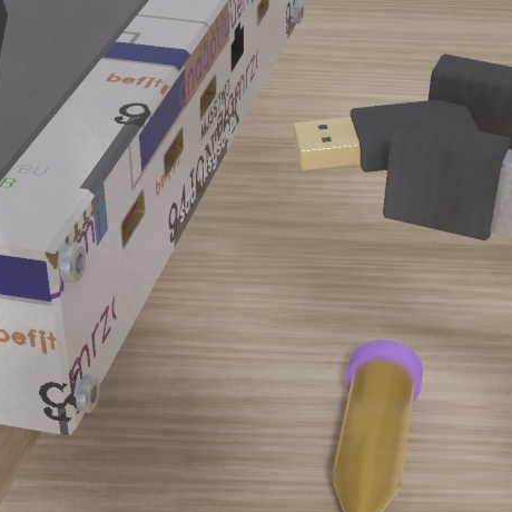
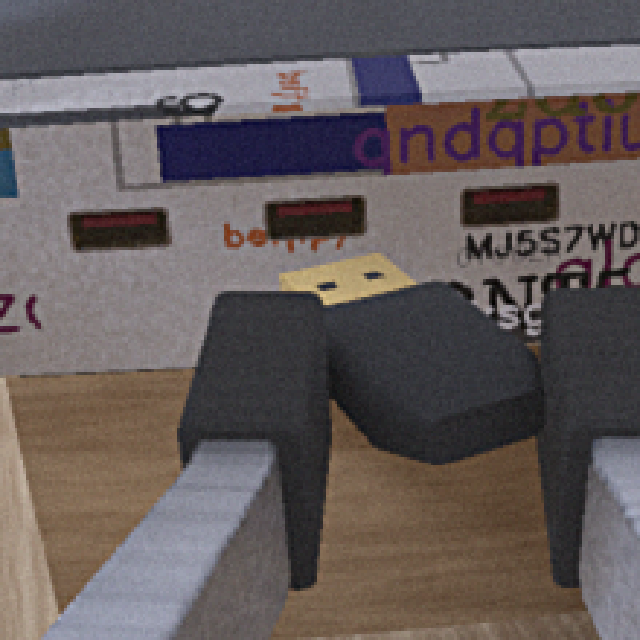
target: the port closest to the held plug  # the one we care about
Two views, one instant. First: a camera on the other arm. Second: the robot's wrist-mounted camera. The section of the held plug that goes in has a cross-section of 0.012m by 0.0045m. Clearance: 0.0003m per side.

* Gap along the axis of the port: 2.5 cm

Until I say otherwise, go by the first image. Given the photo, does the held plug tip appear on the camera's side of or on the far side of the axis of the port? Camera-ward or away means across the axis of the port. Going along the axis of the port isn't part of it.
Camera's side
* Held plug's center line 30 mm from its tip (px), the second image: [457, 401]

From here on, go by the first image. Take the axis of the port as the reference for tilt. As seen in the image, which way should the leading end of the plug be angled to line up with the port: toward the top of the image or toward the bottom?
top

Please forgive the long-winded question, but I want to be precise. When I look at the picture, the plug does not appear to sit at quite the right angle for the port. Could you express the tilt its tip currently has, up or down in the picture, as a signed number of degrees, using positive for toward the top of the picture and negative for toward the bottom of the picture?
-13°

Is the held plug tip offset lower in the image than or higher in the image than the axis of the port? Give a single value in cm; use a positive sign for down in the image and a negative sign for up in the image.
-0.4

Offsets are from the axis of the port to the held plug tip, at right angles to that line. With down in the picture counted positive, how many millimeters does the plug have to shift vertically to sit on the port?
4 mm
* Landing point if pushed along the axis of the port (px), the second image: [320, 186]
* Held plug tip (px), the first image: [296, 146]

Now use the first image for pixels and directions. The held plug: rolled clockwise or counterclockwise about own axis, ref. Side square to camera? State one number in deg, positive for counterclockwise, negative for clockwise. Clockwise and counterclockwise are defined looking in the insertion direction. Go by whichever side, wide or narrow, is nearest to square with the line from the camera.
29
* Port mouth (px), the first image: [173, 152]
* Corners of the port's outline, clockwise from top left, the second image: [266, 203], [362, 197], [363, 232], [268, 238]
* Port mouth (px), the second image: [315, 218]
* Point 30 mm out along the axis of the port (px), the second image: [328, 337]
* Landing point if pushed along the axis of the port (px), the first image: [173, 131]
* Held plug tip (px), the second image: [331, 280]
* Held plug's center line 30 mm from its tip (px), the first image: [445, 130]
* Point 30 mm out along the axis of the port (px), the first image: [317, 171]

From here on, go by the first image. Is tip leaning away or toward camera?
toward

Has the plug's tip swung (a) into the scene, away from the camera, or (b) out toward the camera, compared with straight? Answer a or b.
b
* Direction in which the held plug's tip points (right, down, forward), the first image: [-0.99, 0.12, -0.07]

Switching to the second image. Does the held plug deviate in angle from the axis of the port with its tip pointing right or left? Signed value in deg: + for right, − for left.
-19

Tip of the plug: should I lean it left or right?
Right.
